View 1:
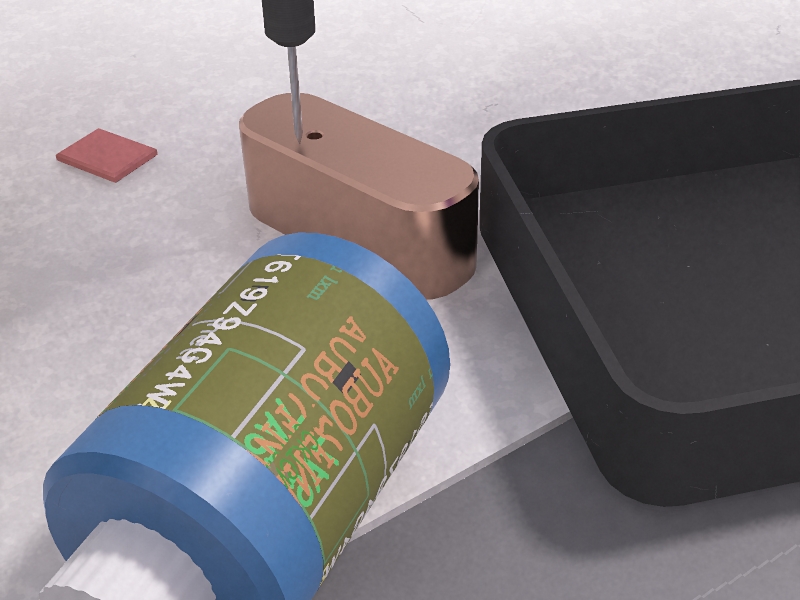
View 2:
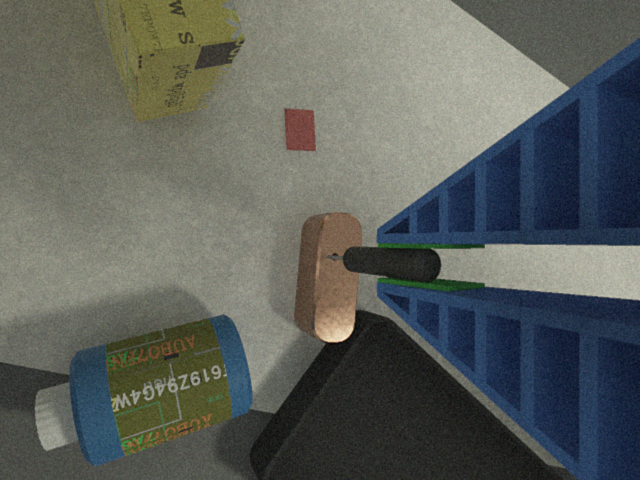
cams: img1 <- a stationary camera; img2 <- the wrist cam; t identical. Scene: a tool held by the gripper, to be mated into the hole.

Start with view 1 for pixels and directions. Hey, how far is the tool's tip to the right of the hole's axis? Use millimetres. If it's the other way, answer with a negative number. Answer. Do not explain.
-3
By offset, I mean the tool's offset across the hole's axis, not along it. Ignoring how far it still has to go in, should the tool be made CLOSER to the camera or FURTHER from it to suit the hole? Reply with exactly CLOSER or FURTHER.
FURTHER
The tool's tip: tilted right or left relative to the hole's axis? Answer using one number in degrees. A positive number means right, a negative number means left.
0
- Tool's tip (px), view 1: [299, 143]
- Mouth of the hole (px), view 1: [314, 134]
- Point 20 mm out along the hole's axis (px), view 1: [307, 50]
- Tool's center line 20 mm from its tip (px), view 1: [292, 58]
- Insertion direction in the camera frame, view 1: [0.02, 0.78, 0.63]
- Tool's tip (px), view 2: [325, 256]
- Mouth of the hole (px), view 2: [335, 256]
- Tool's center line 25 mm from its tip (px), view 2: [352, 259]
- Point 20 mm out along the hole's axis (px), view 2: [356, 258]
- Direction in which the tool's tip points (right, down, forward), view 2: [-0.42, 0.00, 0.91]
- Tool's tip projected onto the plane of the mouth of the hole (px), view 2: [325, 256]
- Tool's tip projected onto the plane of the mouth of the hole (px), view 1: [299, 144]
